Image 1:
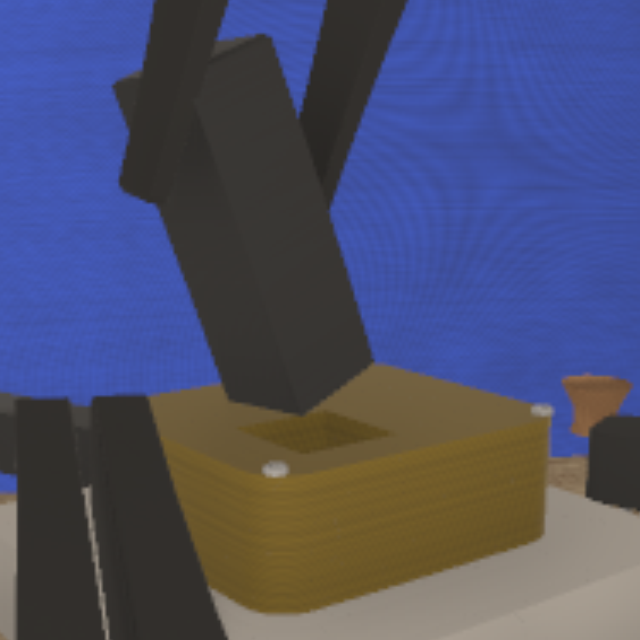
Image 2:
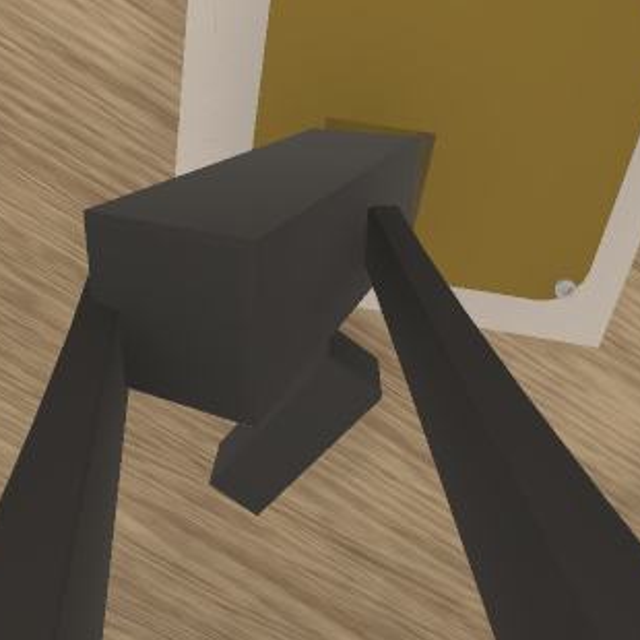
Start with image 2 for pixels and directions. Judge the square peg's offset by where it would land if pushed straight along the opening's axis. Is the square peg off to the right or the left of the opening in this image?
The left
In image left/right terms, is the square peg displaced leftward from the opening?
Yes
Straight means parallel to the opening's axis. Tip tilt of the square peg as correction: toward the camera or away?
As correction, the tip should be tilted 6° toward the camera.
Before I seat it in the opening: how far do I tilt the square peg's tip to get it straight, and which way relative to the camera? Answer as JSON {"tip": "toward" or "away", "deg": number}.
{"tip": "toward", "deg": 6}
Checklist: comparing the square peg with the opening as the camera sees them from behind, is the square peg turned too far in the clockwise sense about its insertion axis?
No
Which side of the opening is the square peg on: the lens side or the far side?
the lens side
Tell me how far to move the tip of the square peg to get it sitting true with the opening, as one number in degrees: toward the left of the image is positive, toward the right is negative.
19°
